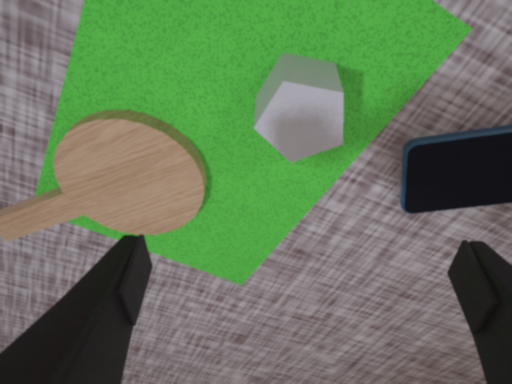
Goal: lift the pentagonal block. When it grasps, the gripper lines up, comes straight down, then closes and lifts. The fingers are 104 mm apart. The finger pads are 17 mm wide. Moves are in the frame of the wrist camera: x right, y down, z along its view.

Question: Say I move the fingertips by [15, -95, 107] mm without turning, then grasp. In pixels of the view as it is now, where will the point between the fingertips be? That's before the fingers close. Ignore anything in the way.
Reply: [305, 71]

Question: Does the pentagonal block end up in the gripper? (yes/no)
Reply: yes

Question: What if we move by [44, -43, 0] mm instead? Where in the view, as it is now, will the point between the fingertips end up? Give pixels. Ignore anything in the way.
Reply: [427, 126]

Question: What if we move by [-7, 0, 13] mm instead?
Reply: [275, 247]
